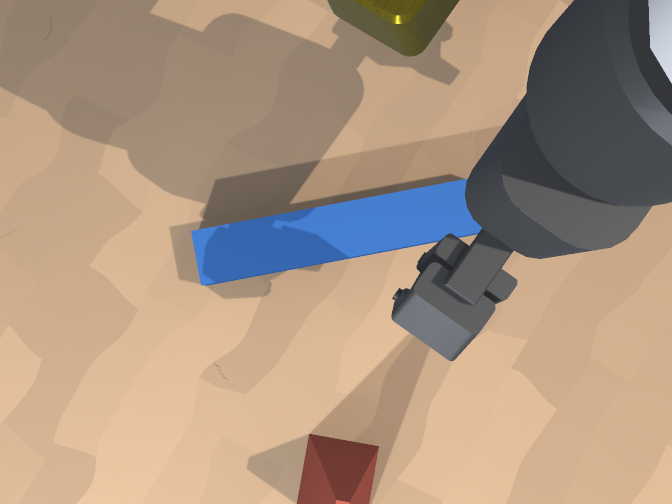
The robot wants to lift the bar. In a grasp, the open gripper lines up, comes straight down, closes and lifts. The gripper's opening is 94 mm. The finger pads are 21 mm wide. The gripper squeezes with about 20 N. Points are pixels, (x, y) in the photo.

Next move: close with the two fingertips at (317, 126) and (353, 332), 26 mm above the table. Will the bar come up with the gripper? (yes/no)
no
